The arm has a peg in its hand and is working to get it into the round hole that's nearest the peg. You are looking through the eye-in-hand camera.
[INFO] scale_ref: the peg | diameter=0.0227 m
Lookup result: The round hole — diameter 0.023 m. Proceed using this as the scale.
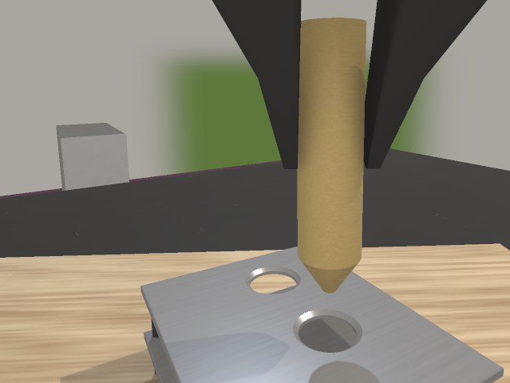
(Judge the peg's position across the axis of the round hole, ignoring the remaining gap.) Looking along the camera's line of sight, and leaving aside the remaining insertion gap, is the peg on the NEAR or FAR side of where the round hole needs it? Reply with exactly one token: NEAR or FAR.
NEAR
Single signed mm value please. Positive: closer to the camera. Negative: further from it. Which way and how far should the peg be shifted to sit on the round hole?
-7.0
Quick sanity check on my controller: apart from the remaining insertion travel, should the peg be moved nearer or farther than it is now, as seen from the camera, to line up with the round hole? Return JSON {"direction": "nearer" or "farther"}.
{"direction": "farther"}
